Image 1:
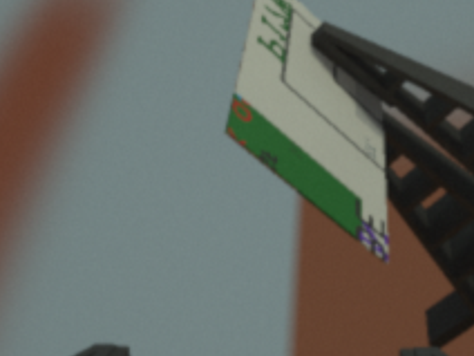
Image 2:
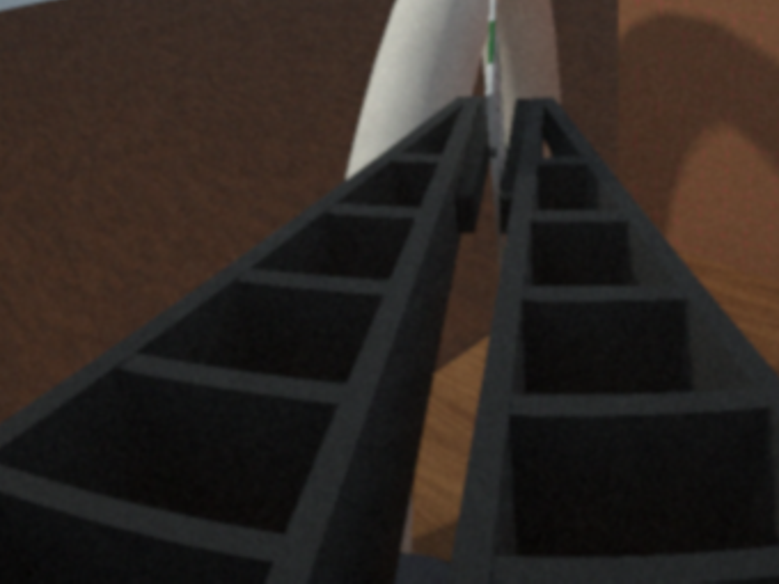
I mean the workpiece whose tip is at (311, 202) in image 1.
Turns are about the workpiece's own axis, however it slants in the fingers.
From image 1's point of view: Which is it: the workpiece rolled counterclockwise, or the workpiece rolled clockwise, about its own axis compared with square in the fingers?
Clockwise
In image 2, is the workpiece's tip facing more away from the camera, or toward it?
Away
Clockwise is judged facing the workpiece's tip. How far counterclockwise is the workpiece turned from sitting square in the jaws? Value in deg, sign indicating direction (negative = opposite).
-5
